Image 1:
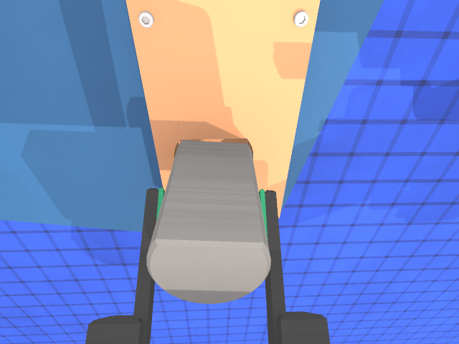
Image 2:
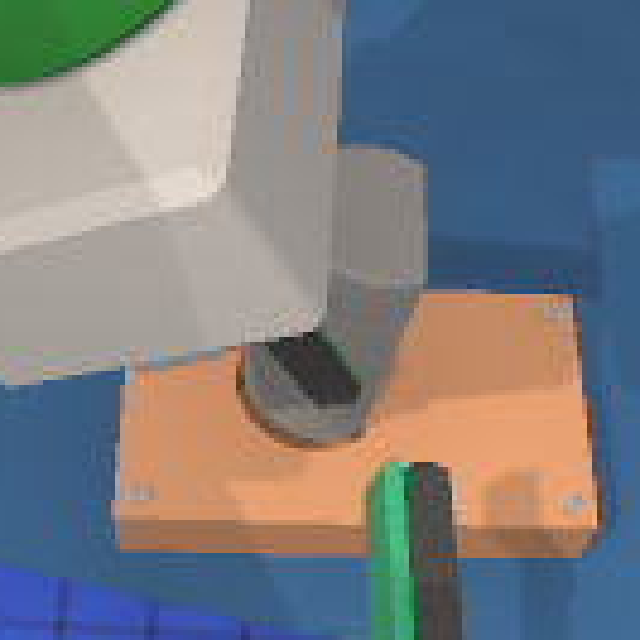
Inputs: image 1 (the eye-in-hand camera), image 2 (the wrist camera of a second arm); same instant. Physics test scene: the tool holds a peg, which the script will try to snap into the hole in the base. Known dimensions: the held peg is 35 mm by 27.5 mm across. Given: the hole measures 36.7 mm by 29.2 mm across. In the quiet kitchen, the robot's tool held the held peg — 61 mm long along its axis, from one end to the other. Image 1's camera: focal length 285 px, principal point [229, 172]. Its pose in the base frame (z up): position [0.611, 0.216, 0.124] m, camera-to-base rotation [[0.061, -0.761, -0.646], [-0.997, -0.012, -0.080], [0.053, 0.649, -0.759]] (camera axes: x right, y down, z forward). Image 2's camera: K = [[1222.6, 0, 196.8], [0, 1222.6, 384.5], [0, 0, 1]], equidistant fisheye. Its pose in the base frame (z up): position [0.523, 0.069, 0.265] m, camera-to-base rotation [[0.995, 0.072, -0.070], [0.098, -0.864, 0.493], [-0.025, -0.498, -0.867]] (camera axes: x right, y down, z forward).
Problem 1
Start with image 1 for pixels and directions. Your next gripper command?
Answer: Tilt the peg's rear end 8° farther from the camera, pivoting on its tip. Twist it 4° counterclockwise, as seen from its rear end. Then push it straight in.
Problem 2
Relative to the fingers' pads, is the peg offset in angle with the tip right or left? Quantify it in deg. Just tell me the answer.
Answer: Right, 2°
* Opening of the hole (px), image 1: [214, 158]
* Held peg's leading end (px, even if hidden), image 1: [214, 160]
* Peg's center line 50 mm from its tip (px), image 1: [210, 241]
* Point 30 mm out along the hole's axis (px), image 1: [214, 206]
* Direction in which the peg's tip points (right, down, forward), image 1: [-0.02, -0.54, 0.84]
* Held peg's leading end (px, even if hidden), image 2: [317, 375]
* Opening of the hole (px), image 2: [314, 379]
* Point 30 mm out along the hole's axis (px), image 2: [322, 308]
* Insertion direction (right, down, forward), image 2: [0.03, 0.50, 0.87]
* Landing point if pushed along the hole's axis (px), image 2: [316, 379]
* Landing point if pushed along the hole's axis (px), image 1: [214, 157]
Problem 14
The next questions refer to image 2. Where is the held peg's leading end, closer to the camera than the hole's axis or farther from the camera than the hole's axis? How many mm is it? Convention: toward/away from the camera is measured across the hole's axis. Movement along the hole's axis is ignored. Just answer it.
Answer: Closer, 0.1 mm
